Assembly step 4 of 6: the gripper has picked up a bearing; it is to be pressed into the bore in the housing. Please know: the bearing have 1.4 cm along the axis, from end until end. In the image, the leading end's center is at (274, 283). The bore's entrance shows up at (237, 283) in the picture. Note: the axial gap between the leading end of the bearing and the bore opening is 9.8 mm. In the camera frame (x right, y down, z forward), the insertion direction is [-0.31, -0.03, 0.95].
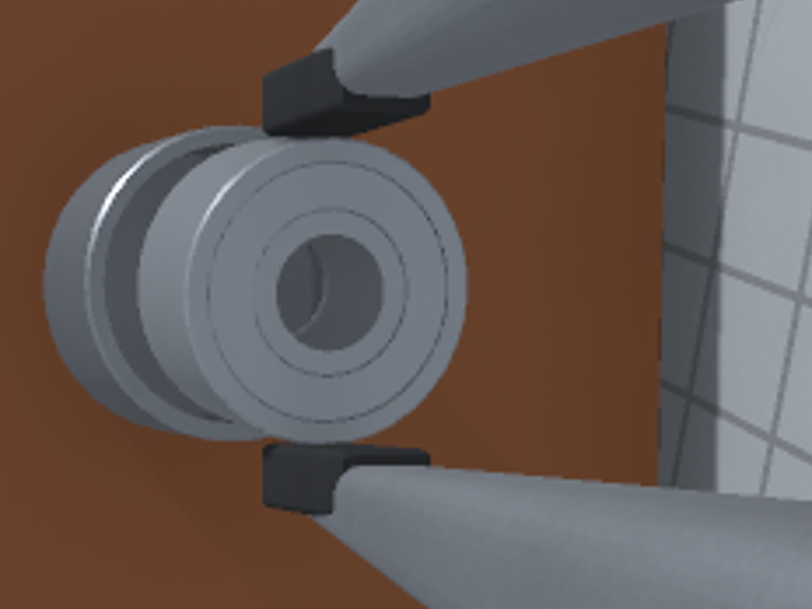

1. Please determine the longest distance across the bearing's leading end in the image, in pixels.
287 px
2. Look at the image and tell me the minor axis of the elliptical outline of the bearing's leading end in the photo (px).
263 px
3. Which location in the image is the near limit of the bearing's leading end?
(137, 289)
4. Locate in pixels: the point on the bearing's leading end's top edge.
(272, 139)
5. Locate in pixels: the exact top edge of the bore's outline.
(232, 143)
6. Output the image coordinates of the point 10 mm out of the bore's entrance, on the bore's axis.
(273, 282)
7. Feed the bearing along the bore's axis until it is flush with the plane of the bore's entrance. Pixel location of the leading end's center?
(239, 285)
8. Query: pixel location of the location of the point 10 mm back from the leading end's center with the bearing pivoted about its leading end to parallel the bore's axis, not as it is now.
(313, 282)
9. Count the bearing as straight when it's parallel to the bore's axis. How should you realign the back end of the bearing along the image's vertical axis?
Tilt it up
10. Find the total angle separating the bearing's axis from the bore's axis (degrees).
4.3°
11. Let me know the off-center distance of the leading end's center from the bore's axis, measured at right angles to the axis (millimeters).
0.2 mm
